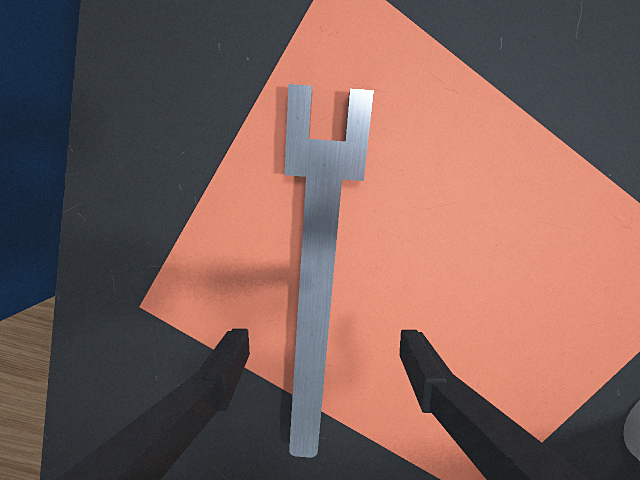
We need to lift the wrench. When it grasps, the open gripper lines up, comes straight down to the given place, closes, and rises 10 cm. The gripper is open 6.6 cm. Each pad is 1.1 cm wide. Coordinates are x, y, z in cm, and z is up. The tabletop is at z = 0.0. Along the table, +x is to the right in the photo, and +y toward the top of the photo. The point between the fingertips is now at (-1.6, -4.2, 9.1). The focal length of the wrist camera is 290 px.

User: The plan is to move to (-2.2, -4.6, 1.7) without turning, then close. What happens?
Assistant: The fingers miss it, and close on air.

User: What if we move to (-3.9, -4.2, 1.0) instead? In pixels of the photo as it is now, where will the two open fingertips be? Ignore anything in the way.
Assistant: (245, 276) and (338, 276)

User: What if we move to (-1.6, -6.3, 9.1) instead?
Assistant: (253, 383) and (397, 384)

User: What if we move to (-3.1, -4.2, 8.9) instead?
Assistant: (217, 338) and (364, 338)

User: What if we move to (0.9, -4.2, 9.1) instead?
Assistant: (305, 342) and (457, 343)

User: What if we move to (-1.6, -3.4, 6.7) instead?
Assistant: (260, 301) and (388, 301)

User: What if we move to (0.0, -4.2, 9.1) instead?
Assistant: (286, 341) and (437, 342)

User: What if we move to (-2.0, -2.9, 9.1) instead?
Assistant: (238, 315) and (392, 316)

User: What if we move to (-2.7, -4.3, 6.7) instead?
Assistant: (241, 317) and (367, 317)
